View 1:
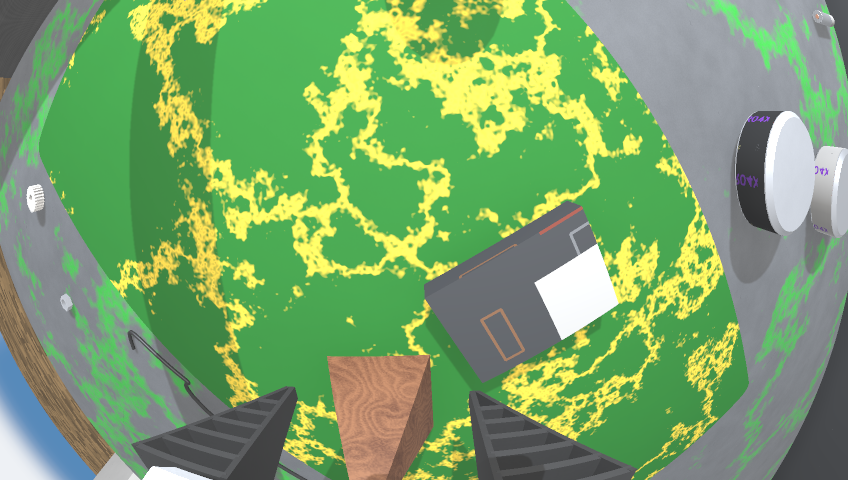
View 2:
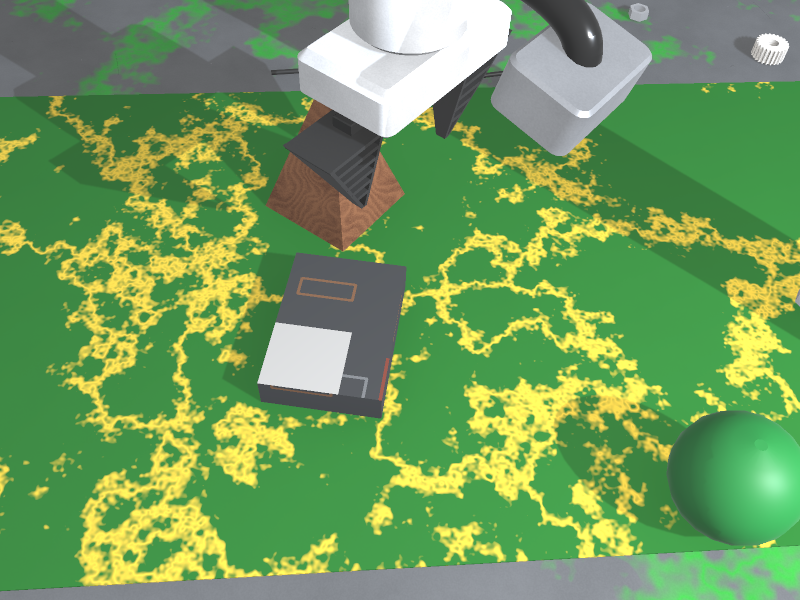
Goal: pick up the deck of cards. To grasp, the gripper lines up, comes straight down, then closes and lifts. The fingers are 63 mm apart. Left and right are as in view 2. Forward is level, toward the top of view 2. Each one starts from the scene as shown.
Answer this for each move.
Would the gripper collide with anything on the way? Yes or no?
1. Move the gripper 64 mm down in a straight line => Yes
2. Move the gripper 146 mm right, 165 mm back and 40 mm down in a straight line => Yes
